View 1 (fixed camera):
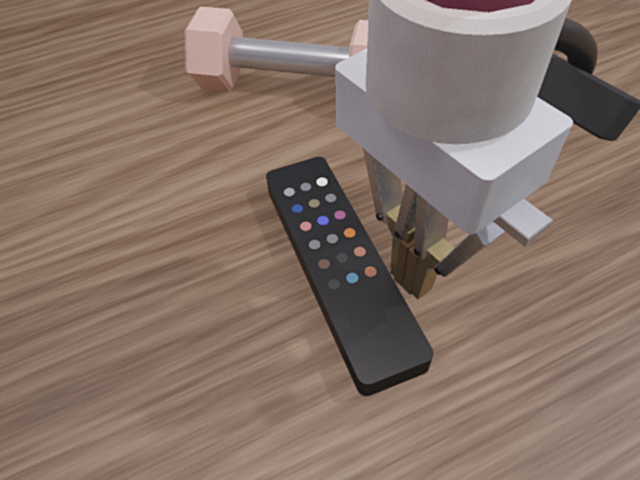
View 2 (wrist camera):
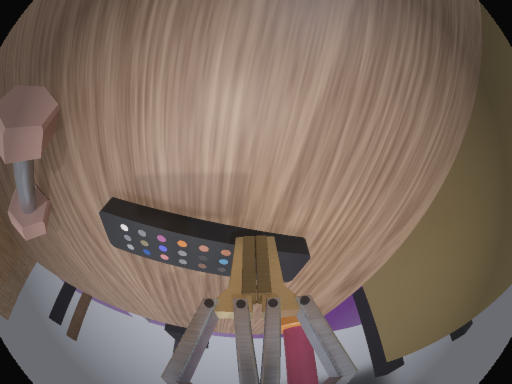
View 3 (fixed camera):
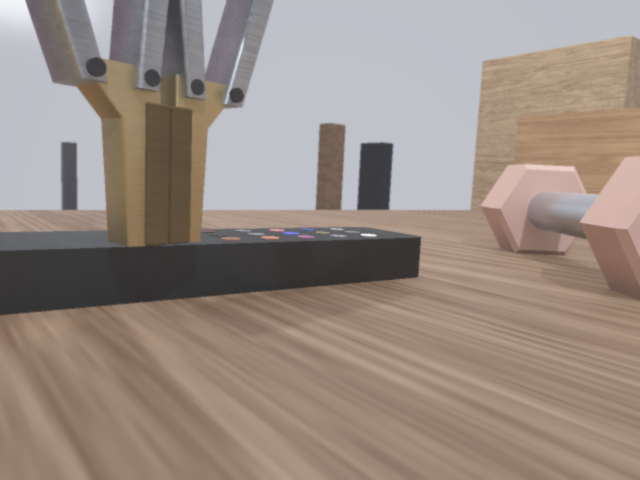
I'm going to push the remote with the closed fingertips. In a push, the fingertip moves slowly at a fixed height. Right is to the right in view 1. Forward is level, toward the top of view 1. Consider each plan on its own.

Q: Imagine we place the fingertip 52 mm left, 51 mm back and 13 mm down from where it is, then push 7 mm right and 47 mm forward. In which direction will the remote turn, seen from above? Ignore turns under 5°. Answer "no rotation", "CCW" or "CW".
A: CCW

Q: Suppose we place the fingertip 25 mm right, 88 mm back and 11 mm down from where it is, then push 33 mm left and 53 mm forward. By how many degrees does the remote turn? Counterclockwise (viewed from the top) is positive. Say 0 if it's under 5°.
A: 0

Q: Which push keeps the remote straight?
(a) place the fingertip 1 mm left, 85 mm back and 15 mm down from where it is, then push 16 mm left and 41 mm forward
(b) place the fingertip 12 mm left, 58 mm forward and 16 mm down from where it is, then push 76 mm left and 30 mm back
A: (a)

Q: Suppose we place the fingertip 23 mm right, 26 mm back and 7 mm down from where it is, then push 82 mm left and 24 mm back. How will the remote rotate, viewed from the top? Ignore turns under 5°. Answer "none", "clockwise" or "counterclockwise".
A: clockwise

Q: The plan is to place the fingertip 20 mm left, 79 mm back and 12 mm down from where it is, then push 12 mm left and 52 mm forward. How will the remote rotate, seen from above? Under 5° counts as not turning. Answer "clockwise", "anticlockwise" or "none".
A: none

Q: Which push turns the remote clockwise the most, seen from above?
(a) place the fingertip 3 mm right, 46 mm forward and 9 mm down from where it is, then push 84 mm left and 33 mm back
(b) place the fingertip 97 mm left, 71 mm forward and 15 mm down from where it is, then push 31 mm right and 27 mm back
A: (b)
